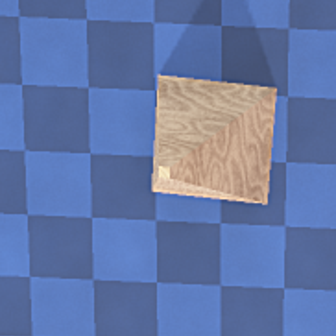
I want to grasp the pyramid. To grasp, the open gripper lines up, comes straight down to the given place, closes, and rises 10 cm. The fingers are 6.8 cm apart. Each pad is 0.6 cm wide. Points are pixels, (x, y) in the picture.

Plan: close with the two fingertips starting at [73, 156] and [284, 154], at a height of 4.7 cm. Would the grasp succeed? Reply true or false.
true
